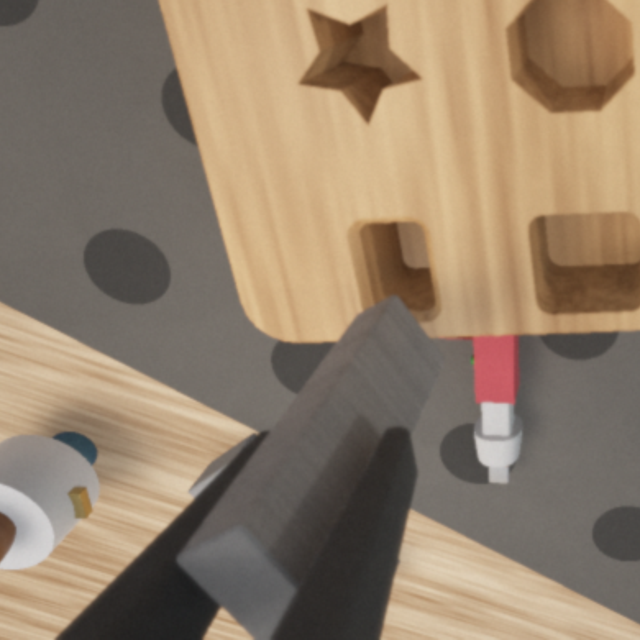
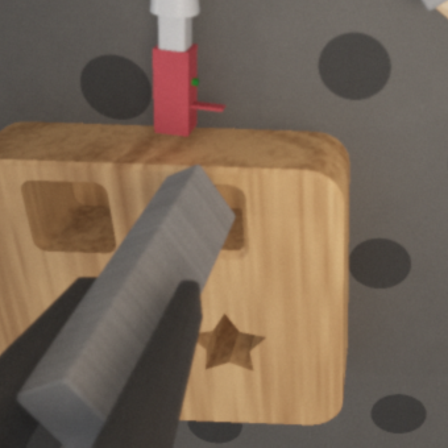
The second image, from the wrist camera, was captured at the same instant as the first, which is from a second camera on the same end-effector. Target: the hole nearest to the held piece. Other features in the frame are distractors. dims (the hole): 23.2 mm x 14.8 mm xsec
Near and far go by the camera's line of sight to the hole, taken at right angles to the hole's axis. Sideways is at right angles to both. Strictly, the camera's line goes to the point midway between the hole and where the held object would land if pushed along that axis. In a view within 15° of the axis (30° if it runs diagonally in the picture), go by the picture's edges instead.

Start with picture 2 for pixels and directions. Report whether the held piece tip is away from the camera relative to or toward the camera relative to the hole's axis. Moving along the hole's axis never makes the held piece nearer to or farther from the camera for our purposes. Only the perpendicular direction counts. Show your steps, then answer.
Picture 2: tip at (201, 196), hole at (216, 223)
Picture 1: tip at (401, 337), hole at (395, 272)
Let g be the gap along the axis, d the offset away from picture 2's camera, and s the offset to the right in picture 2
s ≈ -7.1 mm
In picture 2 it looks -4.8 mm out along the axis: 0.66 g + 0.75 d + 0.02 s = -4.8
In picture 1 it looks 11.3 mm out along the axis: 0.57 g - 0.8 d + 0.18 s = 11.3
Solving: g = 6.0 mm, d = -11.5 mm
=> Toward

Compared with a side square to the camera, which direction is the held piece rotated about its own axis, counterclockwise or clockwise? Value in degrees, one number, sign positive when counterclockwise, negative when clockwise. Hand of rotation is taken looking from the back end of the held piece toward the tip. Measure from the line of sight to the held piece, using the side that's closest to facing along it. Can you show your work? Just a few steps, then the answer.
Across its tip, its midline runs from (182, 170) to (219, 222)
Square to the camera, that would run from (170, 181) to (232, 211)
So it's rolled about 34° clockwise
=> -34

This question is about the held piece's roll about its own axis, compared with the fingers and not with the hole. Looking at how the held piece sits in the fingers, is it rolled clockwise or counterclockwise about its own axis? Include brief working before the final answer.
Across its tip, its midline runs from (182, 170) to (219, 222)
Square in the fingers, that would run from (198, 168) to (204, 224)
So it's rolled about 27° counterclockwise
=> Counterclockwise

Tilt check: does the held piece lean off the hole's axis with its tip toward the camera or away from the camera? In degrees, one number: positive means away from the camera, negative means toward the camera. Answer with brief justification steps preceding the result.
If it were straight, the held piece would be seen about 39° from end-on
It's seen about 42° from end-on
Its back end leans 42 - 39 = 3° away from the camera, so its tip points toward the camera
=> -3

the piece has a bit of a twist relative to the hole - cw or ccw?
ccw

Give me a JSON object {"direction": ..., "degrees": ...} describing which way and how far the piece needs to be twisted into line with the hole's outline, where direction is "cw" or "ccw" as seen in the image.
{"direction": "cw", "degrees": 27}
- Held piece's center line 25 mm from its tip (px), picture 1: (358, 410)
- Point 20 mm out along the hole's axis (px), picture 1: (360, 322)
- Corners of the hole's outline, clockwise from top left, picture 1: (353, 227), (419, 224), (434, 314), (372, 317)
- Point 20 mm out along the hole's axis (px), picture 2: (193, 271)
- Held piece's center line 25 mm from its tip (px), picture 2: (164, 263)
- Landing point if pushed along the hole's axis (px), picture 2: (208, 184)
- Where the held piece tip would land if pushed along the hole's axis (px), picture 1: (410, 322)
